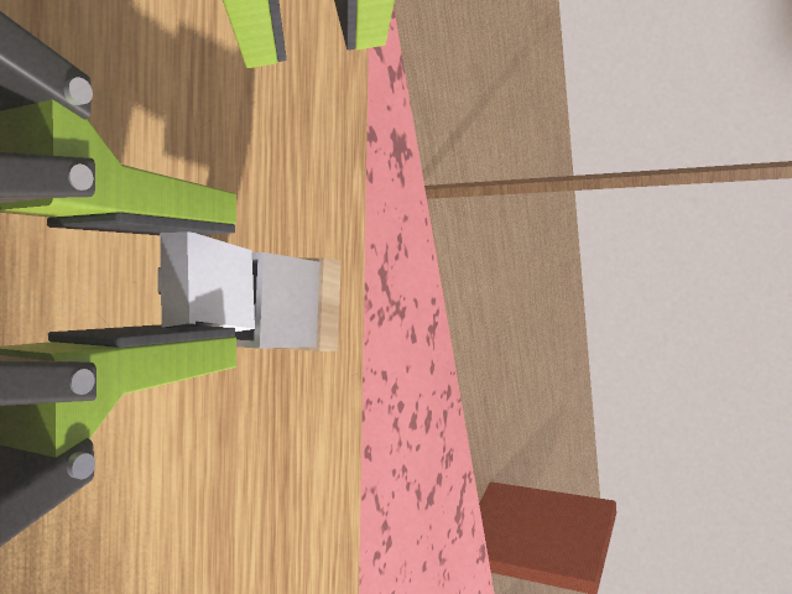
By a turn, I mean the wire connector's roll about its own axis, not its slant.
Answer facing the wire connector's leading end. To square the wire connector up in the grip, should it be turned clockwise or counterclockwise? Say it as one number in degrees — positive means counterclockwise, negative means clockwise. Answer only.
+9
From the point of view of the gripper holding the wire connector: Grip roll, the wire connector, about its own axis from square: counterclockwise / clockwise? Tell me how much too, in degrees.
Counterclockwise, 9 deg
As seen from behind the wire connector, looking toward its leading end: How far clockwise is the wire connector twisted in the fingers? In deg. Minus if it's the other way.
-9
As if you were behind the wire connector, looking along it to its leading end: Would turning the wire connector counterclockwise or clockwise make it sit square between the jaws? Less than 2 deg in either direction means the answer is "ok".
Clockwise
